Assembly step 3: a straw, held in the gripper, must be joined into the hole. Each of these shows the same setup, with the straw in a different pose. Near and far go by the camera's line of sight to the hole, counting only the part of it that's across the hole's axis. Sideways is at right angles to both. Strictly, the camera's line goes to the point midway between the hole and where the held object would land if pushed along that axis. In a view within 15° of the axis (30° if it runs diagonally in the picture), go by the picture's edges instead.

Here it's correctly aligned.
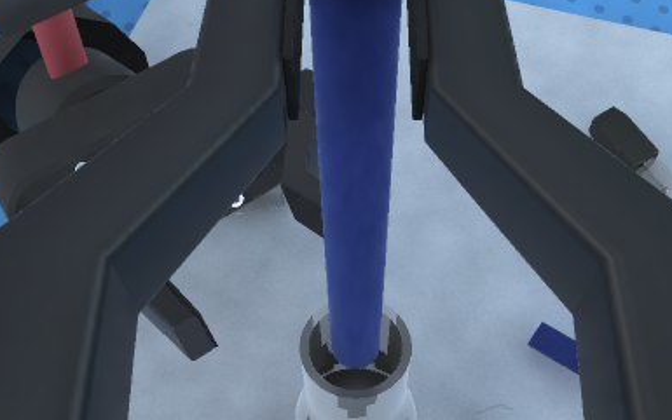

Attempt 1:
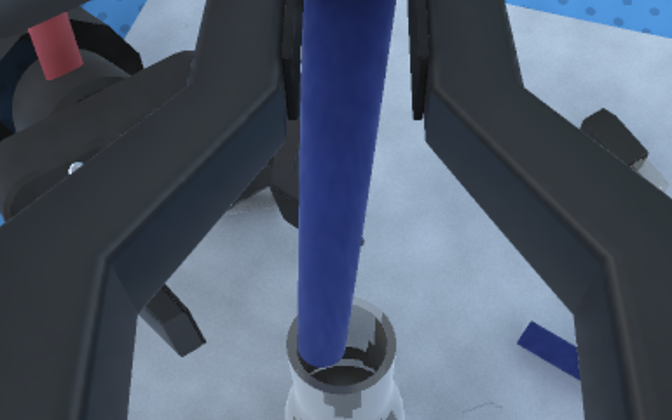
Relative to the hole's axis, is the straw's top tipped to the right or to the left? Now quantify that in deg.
Right, 3.2°
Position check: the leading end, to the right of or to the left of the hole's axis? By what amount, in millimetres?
Left, 4 mm
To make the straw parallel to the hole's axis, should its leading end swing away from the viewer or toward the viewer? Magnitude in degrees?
Toward, 0.3°
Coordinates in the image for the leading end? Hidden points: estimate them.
(321, 345)
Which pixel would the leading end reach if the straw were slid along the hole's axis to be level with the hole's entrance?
(322, 351)

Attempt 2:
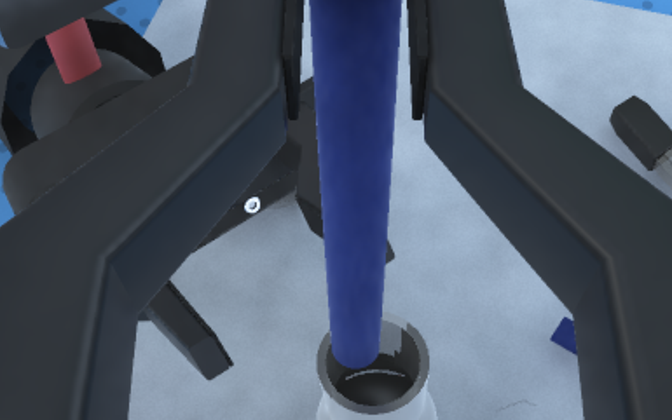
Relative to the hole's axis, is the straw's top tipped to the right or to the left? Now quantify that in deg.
Right, 1.9°
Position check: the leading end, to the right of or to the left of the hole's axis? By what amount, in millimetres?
Left, 3 mm
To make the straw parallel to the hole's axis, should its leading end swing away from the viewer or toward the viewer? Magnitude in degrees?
Away, 1.6°
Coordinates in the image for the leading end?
(355, 346)
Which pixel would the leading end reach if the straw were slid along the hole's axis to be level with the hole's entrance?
(355, 347)

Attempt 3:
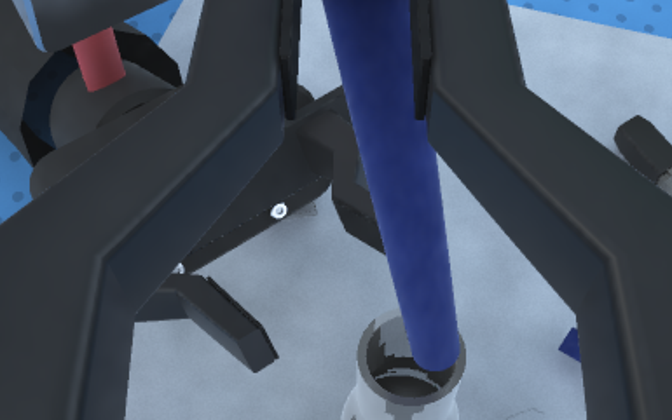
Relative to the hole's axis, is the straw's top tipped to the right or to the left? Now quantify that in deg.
Left, 7.6°
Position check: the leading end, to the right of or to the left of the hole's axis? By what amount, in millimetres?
Right, 5 mm
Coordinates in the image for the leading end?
(435, 349)
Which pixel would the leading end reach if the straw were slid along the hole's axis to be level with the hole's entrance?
(433, 359)

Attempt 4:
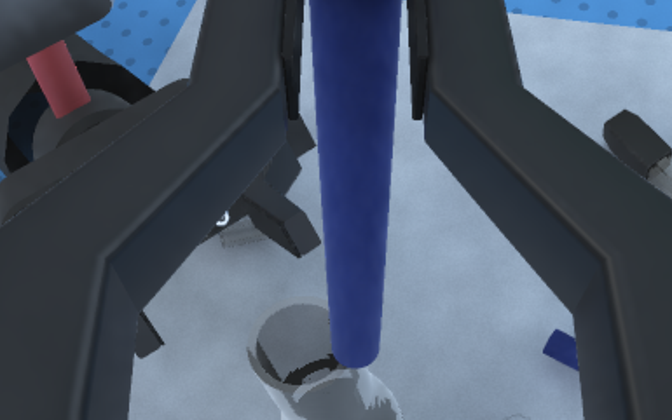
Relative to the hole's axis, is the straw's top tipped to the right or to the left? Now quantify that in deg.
Right, 5.9°
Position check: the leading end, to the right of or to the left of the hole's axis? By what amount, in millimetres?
Right, 10 mm
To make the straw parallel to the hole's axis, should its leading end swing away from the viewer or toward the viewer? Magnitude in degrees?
Toward, 5.7°
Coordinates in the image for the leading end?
(355, 346)
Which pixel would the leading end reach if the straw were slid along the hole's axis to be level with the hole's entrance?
(357, 350)

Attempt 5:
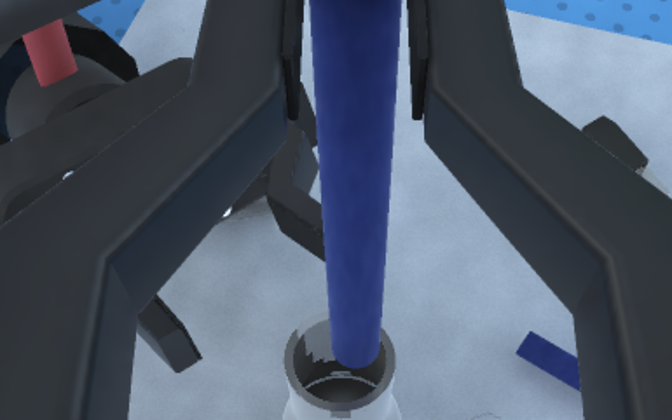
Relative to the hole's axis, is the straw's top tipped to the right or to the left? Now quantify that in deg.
Left, 0.3°
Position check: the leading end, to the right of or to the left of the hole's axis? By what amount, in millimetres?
Right, 3 mm
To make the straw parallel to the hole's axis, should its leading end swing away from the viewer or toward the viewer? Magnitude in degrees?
0.0°
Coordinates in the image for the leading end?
(355, 346)
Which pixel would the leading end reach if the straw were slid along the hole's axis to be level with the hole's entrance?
(355, 350)

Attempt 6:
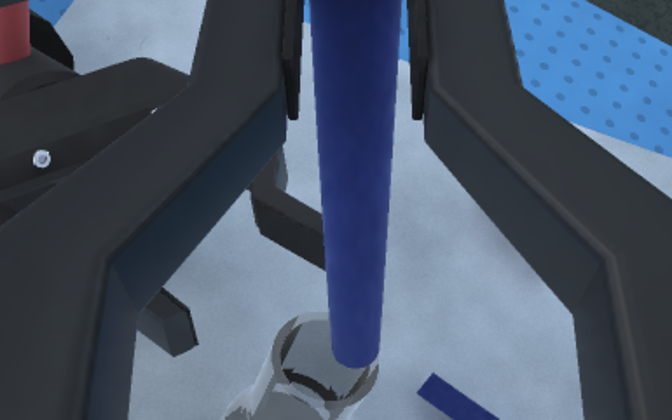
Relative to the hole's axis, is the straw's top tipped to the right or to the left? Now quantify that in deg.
Left, 10.1°
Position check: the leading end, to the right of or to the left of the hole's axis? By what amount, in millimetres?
Right, 4 mm
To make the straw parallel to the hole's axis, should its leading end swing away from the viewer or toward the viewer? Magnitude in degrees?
Toward, 10.4°
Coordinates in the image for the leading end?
(355, 346)
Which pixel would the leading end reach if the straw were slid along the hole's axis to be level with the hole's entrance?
(347, 358)

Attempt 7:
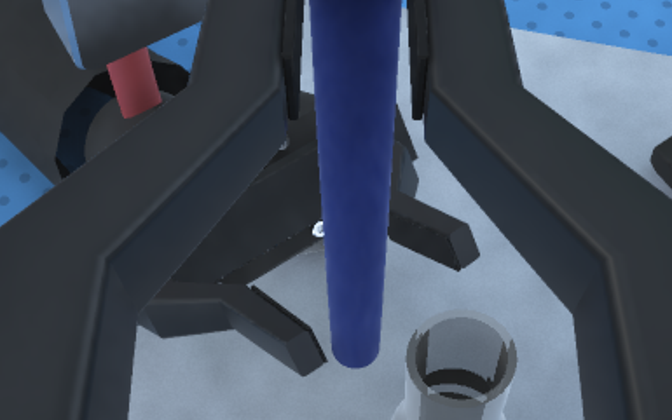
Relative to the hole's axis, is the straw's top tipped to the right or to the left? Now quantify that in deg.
Right, 2.1°
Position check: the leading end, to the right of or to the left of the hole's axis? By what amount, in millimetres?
Left, 22 mm
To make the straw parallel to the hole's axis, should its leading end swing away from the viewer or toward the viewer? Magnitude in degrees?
Toward, 3.8°
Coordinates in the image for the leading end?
(355, 346)
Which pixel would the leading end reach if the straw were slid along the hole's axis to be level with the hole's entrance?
(356, 352)
